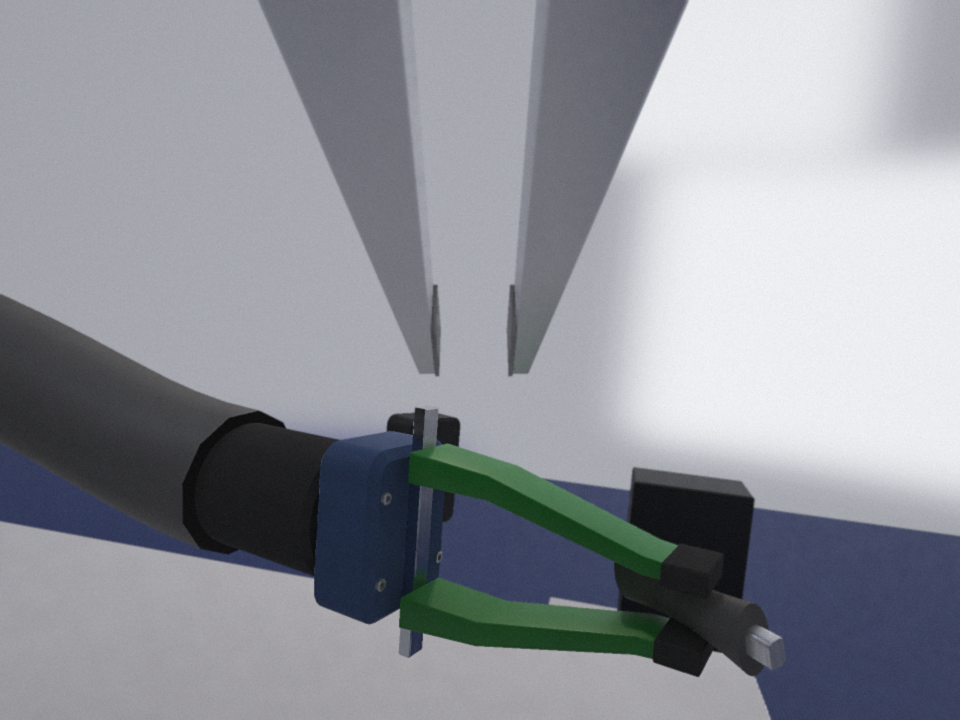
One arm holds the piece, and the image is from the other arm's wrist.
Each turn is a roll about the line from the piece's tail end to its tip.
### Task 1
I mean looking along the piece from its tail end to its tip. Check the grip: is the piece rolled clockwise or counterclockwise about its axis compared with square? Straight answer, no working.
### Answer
clockwise
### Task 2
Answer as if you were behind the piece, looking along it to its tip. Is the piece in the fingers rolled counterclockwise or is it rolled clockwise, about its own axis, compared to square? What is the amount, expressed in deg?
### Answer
clockwise, 17°
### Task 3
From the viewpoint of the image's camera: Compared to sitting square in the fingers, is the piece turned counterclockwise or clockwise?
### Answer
counterclockwise
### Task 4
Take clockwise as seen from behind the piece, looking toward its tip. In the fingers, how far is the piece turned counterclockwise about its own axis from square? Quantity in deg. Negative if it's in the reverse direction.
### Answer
-17
